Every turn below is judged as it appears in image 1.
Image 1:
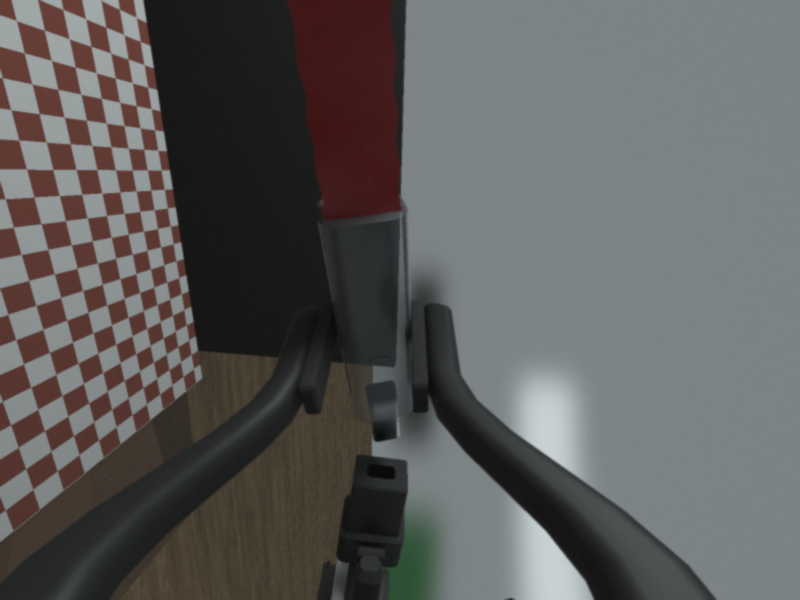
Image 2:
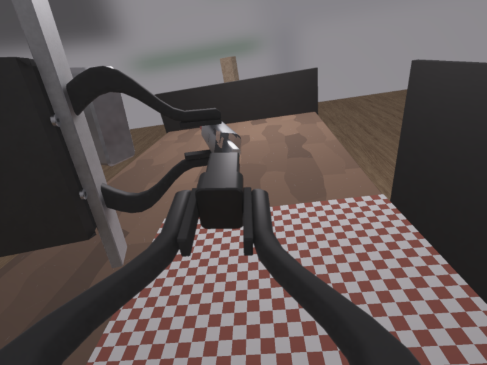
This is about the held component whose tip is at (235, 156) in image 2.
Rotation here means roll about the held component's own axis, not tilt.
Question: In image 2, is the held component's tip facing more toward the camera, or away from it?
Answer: toward
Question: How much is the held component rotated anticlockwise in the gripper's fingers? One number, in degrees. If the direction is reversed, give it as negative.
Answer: 12
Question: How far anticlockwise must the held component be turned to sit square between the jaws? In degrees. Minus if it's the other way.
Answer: -12
